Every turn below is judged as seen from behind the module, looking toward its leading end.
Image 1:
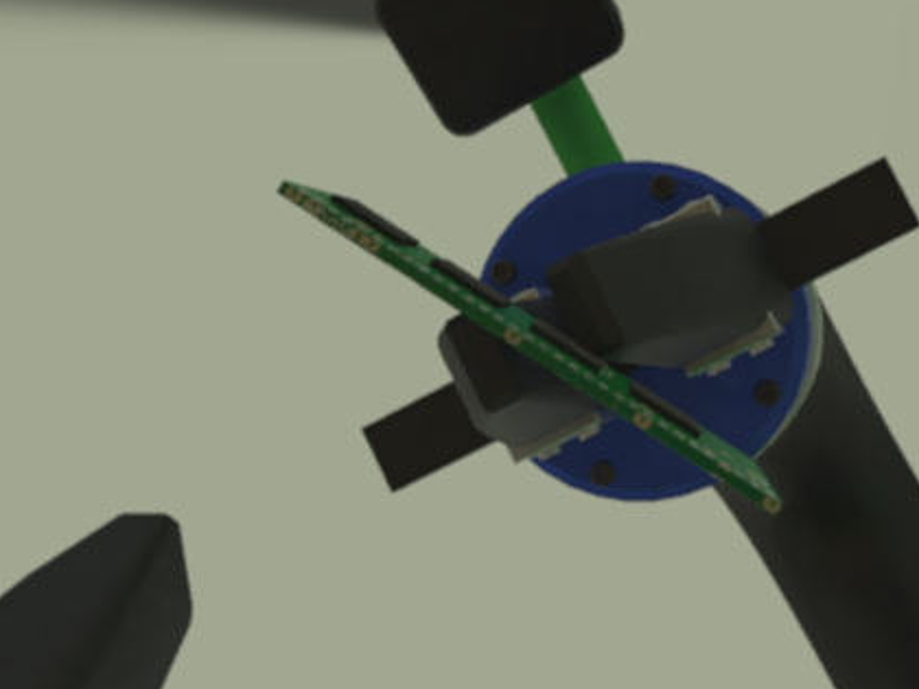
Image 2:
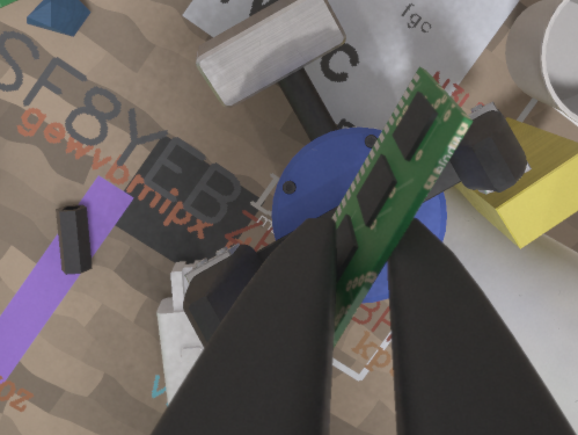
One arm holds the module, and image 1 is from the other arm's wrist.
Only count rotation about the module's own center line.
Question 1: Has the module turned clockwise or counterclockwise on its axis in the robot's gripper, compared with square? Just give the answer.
clockwise
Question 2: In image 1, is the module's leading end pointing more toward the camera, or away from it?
toward
